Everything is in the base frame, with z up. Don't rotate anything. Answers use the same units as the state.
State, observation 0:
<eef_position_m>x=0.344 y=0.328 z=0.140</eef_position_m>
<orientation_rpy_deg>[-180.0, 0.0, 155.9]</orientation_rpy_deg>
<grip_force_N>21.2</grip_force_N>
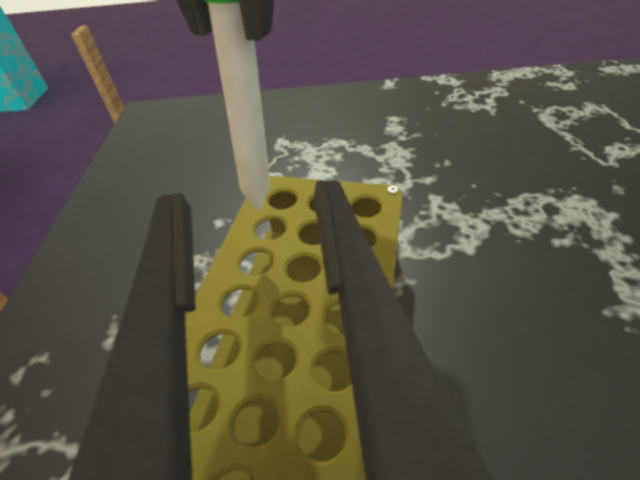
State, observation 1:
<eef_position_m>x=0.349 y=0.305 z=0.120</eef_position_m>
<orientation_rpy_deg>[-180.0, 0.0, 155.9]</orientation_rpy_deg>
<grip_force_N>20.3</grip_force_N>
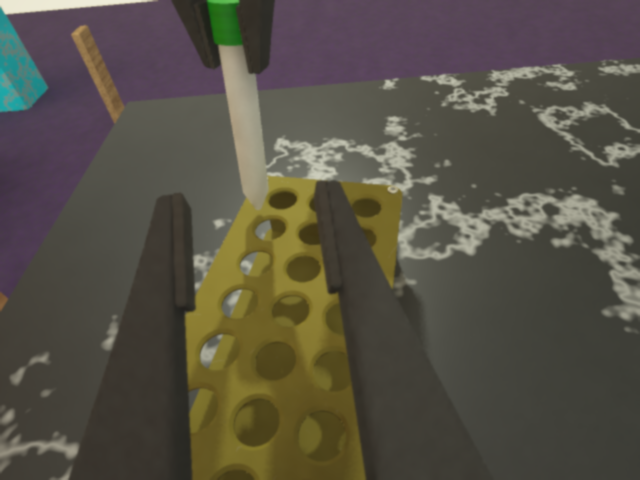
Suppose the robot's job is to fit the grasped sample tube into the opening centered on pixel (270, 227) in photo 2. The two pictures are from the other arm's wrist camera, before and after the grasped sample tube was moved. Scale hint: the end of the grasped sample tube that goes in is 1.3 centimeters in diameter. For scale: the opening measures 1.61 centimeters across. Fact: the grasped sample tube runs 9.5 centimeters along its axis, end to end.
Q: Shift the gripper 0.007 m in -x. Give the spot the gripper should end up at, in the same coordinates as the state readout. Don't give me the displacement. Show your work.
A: Now at x=0.349 y=0.305 z=0.120
Move by x=-0.007 y=0.000 z=0.000
x: 0.349 - 0.007 = 0.342
y: 0.305 + 0.000 = 0.305
z: 0.120 + 0.000 = 0.120
So: x=0.342 y=0.305 z=0.120
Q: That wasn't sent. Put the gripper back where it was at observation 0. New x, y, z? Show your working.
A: Now at x=0.349 y=0.305 z=0.120
Move by x=-0.005 y=0.023 z=0.020
x: 0.349 - 0.005 = 0.344
y: 0.305 + 0.023 = 0.328
z: 0.120 + 0.020 = 0.140
So: x=0.344 y=0.328 z=0.140
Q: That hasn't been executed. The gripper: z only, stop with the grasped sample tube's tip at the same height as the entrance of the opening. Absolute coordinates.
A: x=0.349 y=0.305 z=0.116
